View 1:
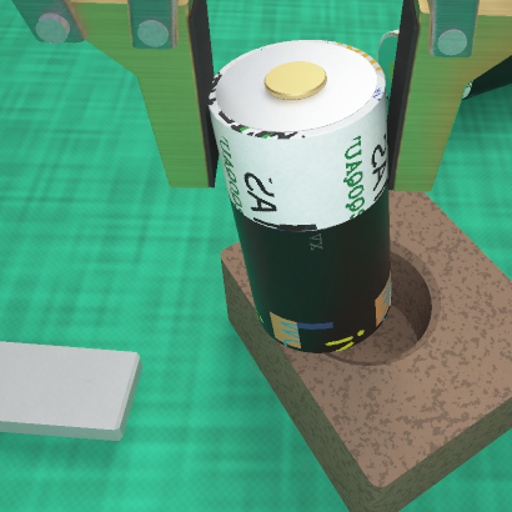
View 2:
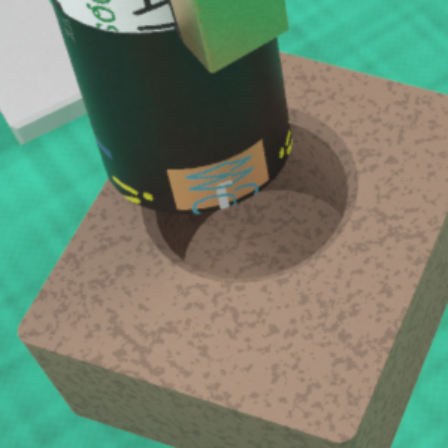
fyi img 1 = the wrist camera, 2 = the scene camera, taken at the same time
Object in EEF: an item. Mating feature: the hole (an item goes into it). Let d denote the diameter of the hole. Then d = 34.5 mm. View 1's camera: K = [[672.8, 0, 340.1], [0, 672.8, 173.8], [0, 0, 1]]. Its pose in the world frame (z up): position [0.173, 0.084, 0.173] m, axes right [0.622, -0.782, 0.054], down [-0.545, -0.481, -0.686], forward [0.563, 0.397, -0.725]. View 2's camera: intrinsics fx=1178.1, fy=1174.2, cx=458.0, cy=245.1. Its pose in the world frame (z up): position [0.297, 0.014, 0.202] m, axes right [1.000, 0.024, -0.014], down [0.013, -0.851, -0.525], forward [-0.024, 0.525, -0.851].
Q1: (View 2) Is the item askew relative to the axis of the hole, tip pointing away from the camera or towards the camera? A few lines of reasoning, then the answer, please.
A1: Tip at [198, 147]
30 mm back along its center line: [167, 11]
If it were straight, that would be at [160, 33]
The difference has a component of 20.6 px away from the camera
At about 4.67 px/mm, that's 20.6 / 4.67 = 4.4 mm
Its top leans asin(4.4 / 30) = 8° that way, so its tip points towards the camera
Answer: Towards

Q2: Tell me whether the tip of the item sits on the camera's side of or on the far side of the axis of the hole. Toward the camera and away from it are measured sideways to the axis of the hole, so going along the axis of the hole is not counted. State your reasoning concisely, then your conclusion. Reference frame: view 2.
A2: View 2: tip at [198, 147], hole at [250, 189]
View 1: tip at [323, 296], hole at [364, 295]
Let g be the gap along the axis, d the offset away from view 2's camera, and s the offset to the right in view 2
s ≈ -6.3 mm
In view 2 it looks 9.5 mm out along the axis: 0.59 g + 0.81 d + 0.02 s = 9.5
In view 1 it looks -9.8 mm across the axis (right is positive): -0.99 d + 0.15 s = -9.8
Solving: g = 4.0 mm, d = 8.9 mm
Answer: Far side

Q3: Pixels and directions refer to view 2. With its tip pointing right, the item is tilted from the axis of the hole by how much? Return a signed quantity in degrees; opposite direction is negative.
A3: -4

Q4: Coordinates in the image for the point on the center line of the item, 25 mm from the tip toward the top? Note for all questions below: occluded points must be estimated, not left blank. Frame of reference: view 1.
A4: [313, 222]

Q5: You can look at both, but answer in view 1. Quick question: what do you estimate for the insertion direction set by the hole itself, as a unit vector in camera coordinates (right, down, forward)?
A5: [-0.05, 0.69, 0.73]

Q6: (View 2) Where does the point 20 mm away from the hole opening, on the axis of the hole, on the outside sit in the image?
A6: [229, 120]

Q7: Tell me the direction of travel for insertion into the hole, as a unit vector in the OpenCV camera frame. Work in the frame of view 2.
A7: [0.01, 0.53, 0.85]

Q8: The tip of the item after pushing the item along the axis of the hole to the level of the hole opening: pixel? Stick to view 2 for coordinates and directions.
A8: [203, 161]

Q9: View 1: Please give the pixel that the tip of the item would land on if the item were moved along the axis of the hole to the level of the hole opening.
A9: [322, 305]

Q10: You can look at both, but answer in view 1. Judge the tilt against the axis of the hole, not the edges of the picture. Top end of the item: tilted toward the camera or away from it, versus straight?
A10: Away
